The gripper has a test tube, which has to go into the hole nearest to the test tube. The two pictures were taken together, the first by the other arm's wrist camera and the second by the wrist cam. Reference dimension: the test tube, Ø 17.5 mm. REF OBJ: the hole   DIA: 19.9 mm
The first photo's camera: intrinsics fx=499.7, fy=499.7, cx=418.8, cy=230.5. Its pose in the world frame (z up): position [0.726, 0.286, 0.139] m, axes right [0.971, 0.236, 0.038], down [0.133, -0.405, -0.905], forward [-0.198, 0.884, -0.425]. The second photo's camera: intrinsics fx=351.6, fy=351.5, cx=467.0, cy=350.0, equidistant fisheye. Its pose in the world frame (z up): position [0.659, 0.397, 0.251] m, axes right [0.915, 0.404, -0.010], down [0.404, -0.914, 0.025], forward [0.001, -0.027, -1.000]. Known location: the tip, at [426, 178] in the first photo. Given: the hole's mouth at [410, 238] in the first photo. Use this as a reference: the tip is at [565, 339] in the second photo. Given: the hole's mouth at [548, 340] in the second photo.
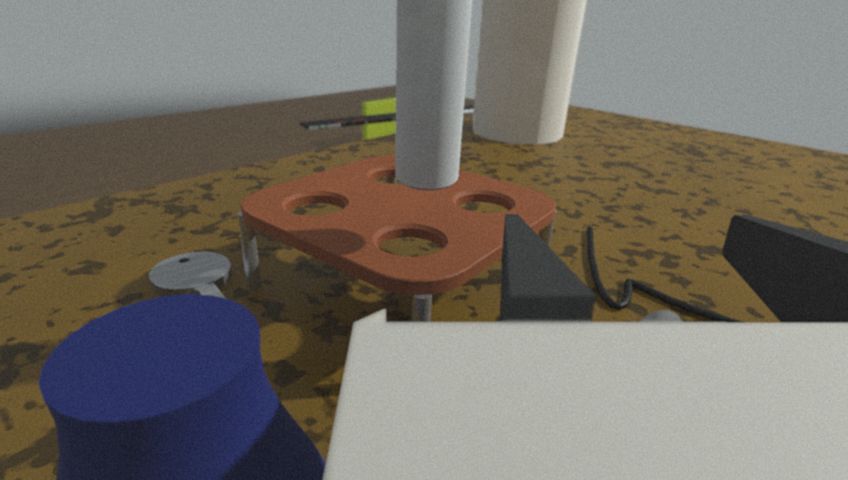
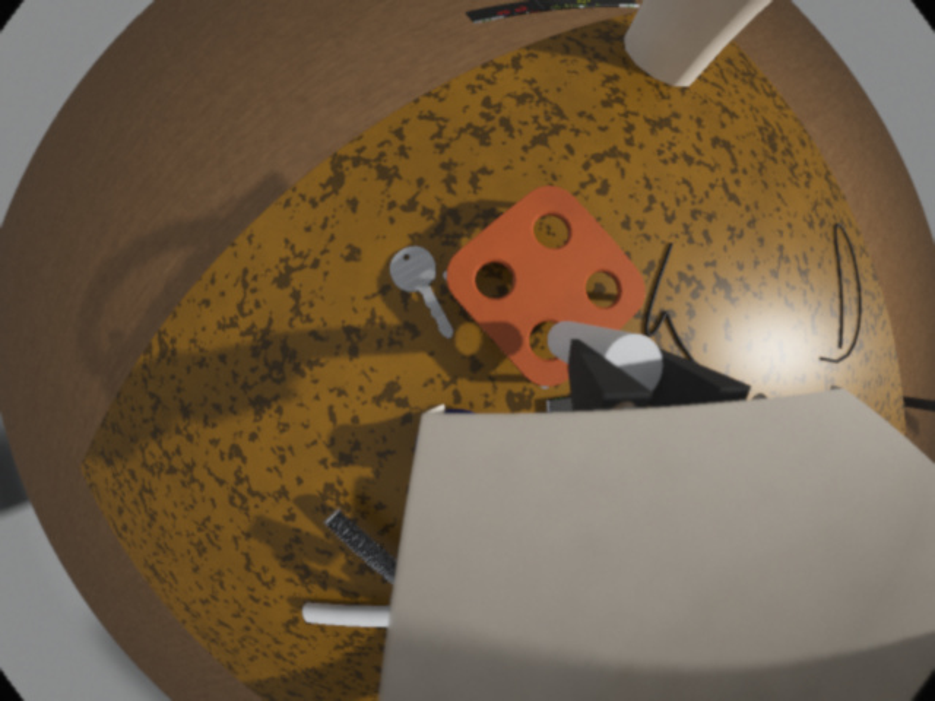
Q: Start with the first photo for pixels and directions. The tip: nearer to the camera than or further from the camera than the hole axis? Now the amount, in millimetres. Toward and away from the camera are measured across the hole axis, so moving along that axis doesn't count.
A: Further, 0.9 mm
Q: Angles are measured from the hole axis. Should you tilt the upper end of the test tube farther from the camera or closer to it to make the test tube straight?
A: farther
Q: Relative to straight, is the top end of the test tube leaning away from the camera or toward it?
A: It leans 6 degrees toward the camera.
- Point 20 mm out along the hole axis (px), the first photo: [412, 174]
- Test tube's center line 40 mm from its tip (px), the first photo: [433, 25]
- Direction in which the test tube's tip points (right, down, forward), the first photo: [-0.03, 0.86, 0.52]
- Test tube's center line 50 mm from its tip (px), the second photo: [601, 354]
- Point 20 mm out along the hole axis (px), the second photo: [557, 340]
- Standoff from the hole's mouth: 18.7 mm
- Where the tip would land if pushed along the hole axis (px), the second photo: [555, 340]
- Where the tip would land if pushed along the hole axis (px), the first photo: [423, 238]
